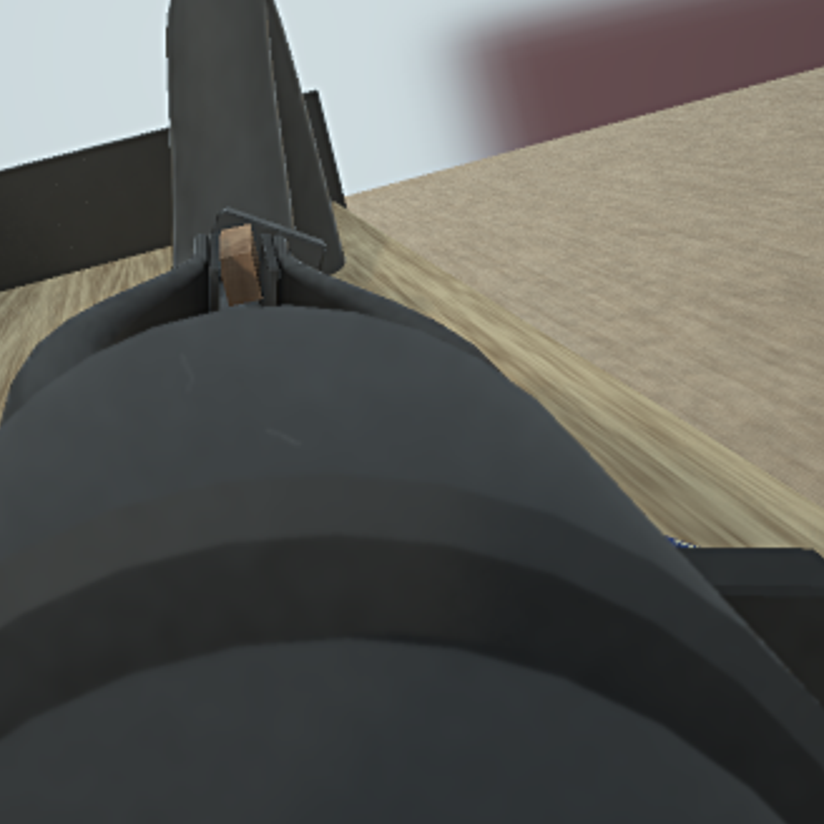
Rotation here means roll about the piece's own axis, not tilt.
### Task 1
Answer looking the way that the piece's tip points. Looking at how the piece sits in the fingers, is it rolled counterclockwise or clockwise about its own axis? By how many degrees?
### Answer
Counterclockwise, 15 deg
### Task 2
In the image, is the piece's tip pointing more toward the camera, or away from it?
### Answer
Away
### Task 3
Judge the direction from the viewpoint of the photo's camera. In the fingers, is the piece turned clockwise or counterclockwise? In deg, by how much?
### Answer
Counterclockwise, 15 deg
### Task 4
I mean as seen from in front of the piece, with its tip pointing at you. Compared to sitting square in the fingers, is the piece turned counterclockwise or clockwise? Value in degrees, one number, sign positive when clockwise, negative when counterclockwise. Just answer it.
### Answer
15
